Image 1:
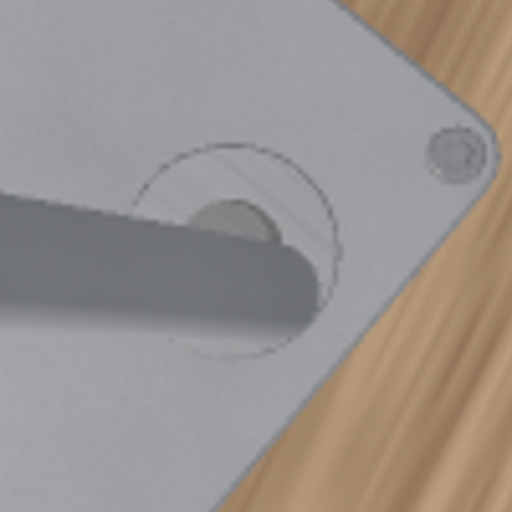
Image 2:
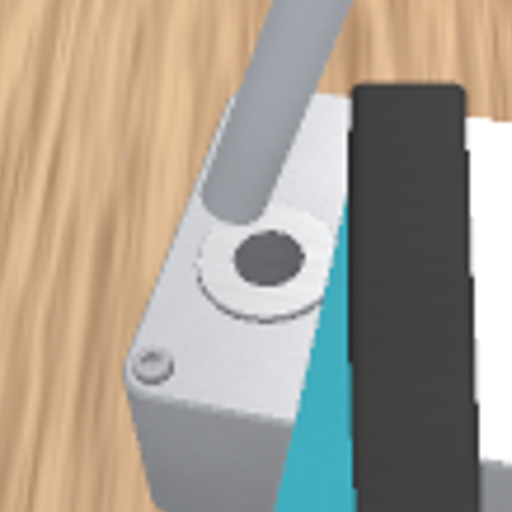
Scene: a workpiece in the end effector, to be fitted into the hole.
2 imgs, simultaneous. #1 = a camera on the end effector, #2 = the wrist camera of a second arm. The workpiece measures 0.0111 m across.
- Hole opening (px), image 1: (230, 252)
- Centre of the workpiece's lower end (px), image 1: (270, 293)
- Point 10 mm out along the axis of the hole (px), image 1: (235, 253)
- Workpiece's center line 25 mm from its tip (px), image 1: (201, 285)
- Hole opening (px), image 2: (268, 258)
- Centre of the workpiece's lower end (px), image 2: (233, 200)
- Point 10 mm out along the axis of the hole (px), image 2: (264, 221)
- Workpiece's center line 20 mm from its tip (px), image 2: (266, 114)
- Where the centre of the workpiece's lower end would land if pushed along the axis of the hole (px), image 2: (239, 248)
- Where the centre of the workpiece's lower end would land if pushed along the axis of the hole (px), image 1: (262, 289)

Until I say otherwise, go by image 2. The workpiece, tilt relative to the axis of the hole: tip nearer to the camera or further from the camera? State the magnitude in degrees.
3° nearer

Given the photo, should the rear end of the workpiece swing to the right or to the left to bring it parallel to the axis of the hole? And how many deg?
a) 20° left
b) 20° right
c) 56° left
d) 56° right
a

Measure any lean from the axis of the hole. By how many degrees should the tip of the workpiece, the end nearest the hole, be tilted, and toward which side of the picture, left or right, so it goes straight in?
20° to the right

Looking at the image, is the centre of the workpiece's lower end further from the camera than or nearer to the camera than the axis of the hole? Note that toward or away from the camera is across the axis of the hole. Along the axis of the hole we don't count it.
Further

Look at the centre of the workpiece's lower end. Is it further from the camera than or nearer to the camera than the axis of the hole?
Further

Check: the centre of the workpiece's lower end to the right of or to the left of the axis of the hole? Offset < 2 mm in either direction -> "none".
Left

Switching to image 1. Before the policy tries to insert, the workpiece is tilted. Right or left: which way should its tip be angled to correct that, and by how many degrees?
Left, 20 degrees

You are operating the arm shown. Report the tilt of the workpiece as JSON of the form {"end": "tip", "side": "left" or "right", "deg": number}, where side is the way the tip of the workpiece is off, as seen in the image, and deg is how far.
{"end": "tip", "side": "right", "deg": 20}
